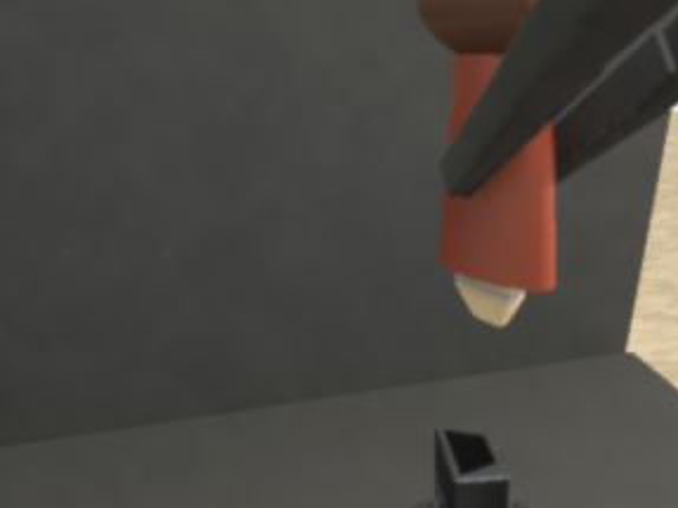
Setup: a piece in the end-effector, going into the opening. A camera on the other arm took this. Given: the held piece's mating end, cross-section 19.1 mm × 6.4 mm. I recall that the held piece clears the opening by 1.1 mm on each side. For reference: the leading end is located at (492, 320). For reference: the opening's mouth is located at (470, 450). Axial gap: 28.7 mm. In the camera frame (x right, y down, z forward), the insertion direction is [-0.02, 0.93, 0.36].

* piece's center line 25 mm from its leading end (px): (496, 198)
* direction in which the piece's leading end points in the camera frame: [-0.02, 0.93, 0.36]
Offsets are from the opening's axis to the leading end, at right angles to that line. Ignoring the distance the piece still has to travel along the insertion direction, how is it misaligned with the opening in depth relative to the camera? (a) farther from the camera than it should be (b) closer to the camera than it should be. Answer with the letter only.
a
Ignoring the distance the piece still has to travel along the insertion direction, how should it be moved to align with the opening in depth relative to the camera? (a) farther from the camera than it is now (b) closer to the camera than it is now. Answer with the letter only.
b
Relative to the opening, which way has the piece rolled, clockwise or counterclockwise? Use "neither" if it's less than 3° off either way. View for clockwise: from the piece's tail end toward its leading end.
counterclockwise
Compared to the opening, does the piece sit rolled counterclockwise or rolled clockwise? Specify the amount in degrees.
24° counterclockwise
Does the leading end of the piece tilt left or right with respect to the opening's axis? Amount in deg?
0°
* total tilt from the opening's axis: 0°
